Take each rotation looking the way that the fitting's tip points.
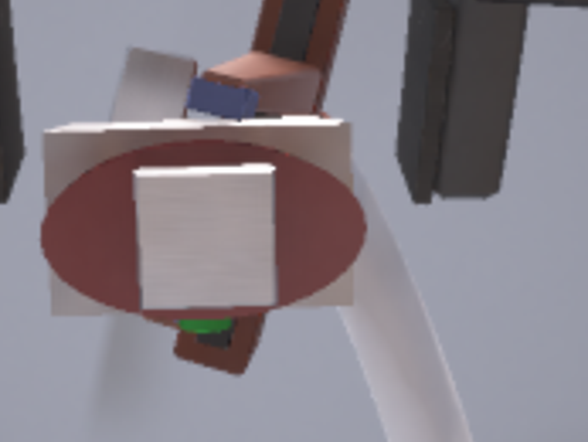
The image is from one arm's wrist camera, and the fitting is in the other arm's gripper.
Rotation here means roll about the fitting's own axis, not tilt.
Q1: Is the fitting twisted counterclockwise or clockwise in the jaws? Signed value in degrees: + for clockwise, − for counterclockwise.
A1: +16

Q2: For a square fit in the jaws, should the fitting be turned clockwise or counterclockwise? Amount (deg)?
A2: Counterclockwise, 16°
